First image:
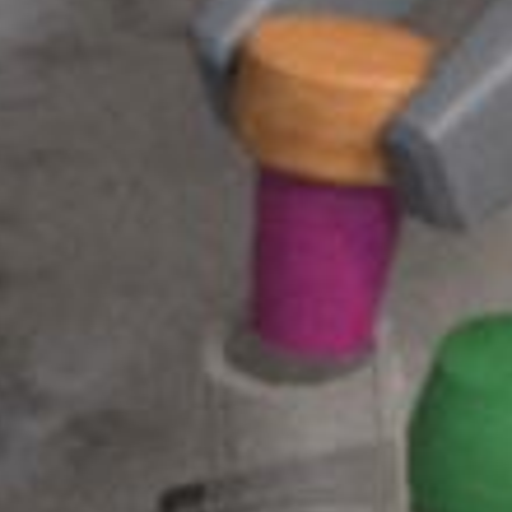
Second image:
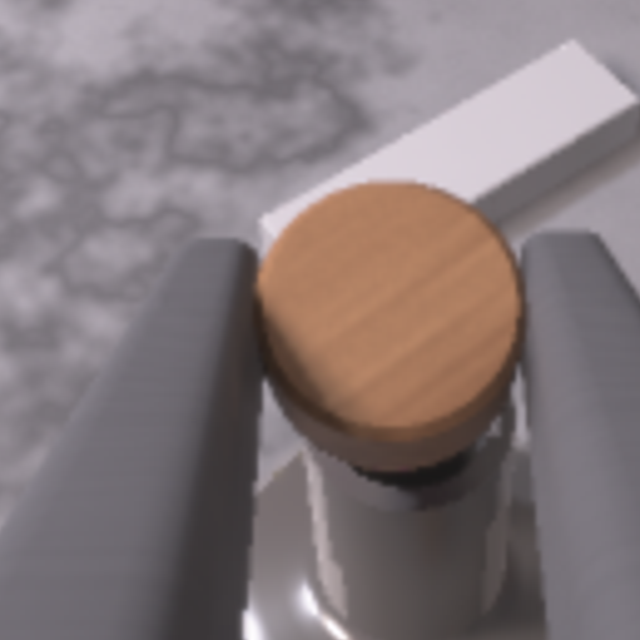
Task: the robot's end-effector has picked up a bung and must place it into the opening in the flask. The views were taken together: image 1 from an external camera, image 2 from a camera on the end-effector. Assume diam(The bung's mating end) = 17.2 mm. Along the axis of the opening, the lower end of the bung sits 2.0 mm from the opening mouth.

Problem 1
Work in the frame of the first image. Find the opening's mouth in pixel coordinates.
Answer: (299, 344)

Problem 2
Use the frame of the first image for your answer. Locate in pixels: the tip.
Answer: (310, 333)

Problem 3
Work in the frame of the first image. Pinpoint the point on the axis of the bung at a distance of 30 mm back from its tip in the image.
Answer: (346, 77)

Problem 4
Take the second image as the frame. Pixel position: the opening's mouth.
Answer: (408, 415)

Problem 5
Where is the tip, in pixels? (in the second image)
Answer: (391, 407)

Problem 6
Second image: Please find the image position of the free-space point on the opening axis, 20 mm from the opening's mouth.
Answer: (405, 308)

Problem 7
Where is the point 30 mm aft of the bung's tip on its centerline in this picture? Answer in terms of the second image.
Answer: (391, 316)

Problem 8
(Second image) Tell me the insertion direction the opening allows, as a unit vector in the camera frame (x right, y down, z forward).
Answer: [0.02, 0.62, 0.78]

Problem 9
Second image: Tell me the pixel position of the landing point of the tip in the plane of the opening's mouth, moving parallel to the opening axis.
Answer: (392, 417)

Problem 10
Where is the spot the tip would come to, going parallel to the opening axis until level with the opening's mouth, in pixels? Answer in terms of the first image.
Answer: (311, 349)

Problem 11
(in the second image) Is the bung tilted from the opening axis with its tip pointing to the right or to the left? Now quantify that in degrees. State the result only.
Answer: left, 1°

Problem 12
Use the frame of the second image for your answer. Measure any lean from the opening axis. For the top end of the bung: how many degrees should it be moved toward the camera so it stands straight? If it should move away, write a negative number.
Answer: -16°

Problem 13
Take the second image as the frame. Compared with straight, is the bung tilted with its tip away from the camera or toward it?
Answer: It's tilted with its tip away from the camera.

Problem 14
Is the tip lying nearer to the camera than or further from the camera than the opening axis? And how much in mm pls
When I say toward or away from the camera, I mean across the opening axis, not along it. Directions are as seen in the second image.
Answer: 0 mm

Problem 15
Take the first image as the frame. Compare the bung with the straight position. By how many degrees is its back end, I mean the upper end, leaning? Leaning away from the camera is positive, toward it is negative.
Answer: +11°

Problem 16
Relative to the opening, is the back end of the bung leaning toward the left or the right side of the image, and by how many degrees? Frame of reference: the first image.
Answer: Toward the right side, 11 degrees

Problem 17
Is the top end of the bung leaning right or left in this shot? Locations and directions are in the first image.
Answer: Right.
